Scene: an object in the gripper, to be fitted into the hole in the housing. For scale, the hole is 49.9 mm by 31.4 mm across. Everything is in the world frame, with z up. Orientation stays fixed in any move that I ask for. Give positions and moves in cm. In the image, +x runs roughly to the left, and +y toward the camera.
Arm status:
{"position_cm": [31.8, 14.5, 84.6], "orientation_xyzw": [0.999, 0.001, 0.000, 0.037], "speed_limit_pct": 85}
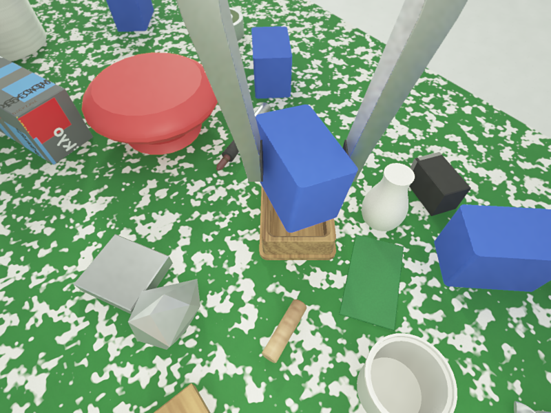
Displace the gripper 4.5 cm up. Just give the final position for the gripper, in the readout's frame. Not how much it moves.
[31.8, 14.5, 89.1]
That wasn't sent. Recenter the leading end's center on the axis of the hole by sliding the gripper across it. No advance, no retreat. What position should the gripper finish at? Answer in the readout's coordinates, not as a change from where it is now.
[31.5, 13.9, 84.6]
